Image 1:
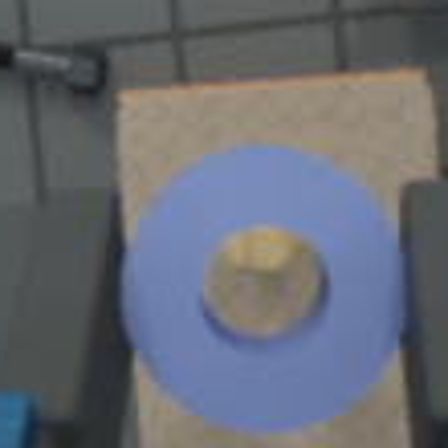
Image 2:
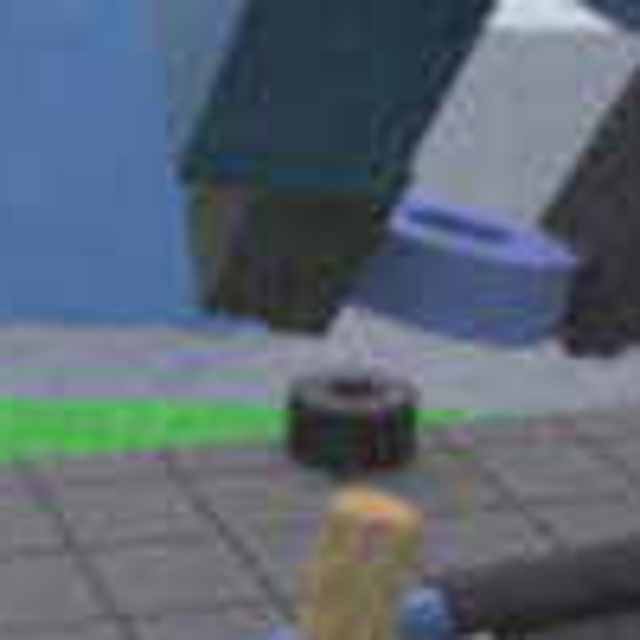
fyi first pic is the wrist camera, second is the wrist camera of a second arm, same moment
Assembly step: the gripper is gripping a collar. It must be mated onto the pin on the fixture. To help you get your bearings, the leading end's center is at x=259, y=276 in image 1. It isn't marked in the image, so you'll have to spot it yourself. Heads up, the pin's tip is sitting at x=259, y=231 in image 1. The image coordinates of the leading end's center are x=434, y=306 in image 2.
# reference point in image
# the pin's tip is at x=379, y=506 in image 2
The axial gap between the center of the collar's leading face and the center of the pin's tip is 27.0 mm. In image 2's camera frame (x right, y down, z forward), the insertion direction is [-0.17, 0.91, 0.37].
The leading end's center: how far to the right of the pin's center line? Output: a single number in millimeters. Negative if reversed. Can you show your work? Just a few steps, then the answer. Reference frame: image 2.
Leading end at x=434, y=306, pin at x=379, y=506
Gap along the axis ≈ 27.0 mm
Pushed straight on, it lands at x=383, y=511
Its miss has a component of 5.1 px to the right
Scale that way ≈ 8.04 px/mm
Offset = 5.1 / 8.04 = 0.6 mm
Answer: 0.6
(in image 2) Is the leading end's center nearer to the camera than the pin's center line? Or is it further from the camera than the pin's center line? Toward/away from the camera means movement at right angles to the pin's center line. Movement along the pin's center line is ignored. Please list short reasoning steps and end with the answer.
Leading end at x=434, y=306, pin at x=379, y=506
Gap along the axis ≈ 27.0 mm
Pushed straight on, it lands at x=383, y=511
Its miss has a component of 4.4 px nearer to the camera
Scale that way ≈ 2.6 px/mm
Offset = 4.4 / 2.6 = 1.7 mm
Answer: Nearer
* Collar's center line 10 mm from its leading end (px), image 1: x=264, y=291
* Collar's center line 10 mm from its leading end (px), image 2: x=458, y=226
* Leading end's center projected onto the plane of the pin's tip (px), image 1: x=259, y=244
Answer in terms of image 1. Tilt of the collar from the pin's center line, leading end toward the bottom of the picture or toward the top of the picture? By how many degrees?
0°
